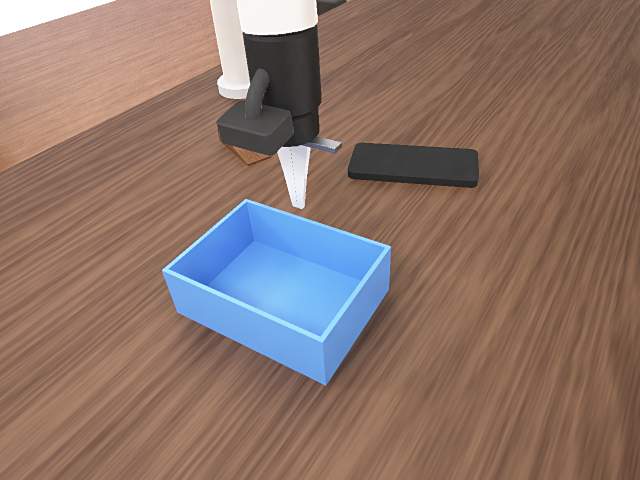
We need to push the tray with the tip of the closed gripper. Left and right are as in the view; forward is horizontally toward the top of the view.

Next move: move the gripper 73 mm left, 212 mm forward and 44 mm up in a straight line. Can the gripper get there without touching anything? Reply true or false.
true
